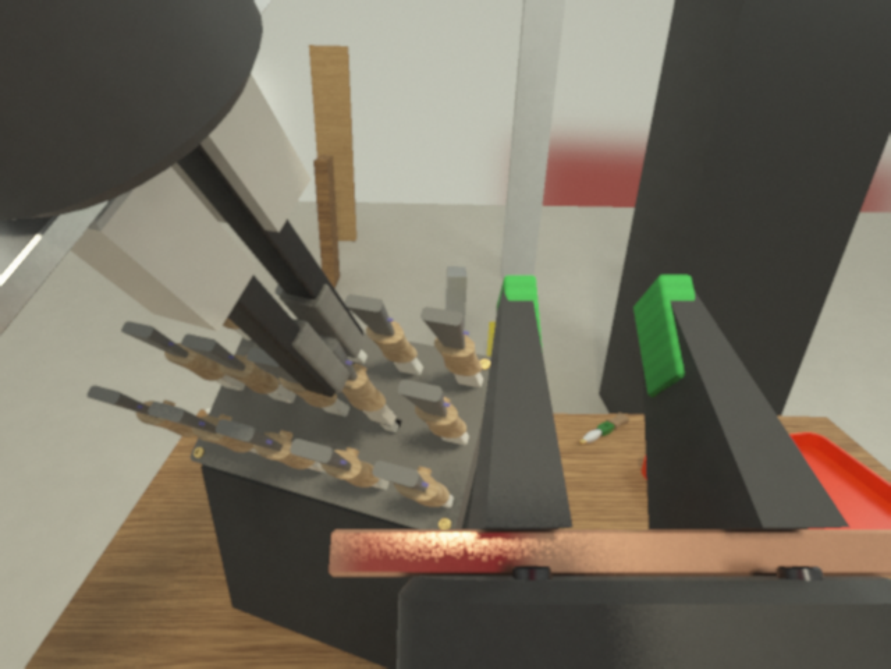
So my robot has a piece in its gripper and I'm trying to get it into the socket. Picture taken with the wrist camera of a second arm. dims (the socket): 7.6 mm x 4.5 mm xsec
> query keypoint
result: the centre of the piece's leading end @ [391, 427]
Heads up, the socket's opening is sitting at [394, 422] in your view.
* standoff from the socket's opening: 1.9 mm
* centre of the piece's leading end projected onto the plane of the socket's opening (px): [392, 428]

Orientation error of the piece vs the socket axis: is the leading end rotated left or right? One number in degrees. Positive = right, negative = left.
1

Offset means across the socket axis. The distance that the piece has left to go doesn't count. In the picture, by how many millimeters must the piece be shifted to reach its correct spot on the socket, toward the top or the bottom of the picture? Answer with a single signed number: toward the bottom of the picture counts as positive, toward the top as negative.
-3.3 mm
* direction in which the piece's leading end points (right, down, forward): [0.22, 0.50, 0.84]

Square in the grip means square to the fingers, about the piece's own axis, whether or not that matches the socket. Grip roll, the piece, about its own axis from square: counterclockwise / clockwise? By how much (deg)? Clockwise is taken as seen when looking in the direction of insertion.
0 deg
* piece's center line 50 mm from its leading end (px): [360, 391]
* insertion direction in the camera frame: [0.20, 0.41, 0.89]

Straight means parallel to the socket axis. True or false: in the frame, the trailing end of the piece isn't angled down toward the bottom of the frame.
True

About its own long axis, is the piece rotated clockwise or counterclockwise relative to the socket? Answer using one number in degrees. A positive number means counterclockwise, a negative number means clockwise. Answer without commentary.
-4
